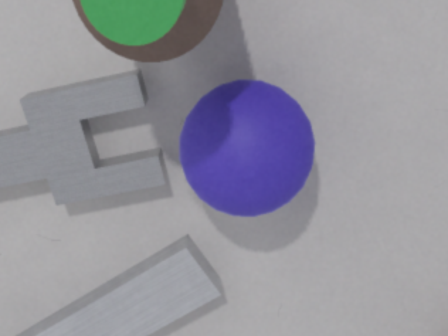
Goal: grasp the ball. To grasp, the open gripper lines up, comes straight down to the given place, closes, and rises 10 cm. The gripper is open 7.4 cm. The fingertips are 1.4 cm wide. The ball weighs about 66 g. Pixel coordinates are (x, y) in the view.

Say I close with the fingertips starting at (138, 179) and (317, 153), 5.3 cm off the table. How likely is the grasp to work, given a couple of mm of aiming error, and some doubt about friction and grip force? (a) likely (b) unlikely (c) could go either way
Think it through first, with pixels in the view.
Way in: clear.
The fingers overlap it by 0.6 cm from their tips.
They meet a corner or a slope.
That's too steep for friction to hold.
Answer: b
